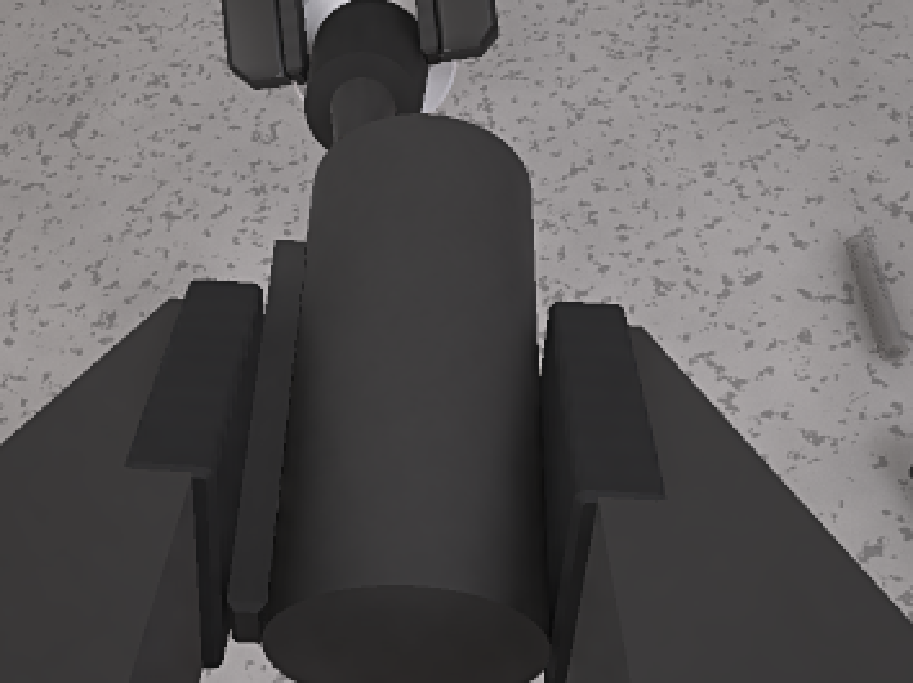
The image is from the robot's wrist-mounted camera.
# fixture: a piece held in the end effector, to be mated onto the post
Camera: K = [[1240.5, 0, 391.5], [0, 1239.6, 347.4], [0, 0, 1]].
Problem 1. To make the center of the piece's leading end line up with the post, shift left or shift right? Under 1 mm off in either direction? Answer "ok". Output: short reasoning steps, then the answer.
Leading end at [421, 194], post at [356, 150]
Gap along the axis ≈ 20.0 mm
Pushed straight on, it lands at [425, 106]
Its miss has a component of 64.7 px right
Scale that way ≈ 10.1 px/mm
Offset = 64.7 / 10.1 = 6.4 mm
=> Left
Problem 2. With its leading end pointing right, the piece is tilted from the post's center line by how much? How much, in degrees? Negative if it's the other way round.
-2
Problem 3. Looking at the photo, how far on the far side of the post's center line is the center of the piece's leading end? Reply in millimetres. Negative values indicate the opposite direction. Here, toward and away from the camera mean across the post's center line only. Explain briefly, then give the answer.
Leading end at [421, 194], post at [356, 150]
Gap along the axis ≈ 20.0 mm
Pushed straight on, it lands at [425, 106]
Its miss has a component of 51.6 px to the near side
Scale that way ≈ 9.45 px/mm
Offset = 51.6 / 9.45 = 5.5 mm
=> -5.5
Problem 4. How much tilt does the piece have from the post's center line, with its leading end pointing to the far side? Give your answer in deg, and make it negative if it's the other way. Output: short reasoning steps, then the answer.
Leading end at [421, 194]
30 mm back along its center line: [411, 501]
If it were straight, that would be at [412, 398]
The difference has a component of 118.4 px to the far side
At about 11.94 px/mm, that's 118.4 / 11.94 = 9.9 mm
Its tail end leans asin(9.9 / 30) = 19° that way, so its leading end points to the near side
=> -19
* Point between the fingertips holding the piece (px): [401, 383]
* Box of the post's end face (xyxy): [335, 130, 377, 169]
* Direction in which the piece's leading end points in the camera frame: [0.04, -0.79, 0.61]
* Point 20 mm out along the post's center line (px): [341, 243]
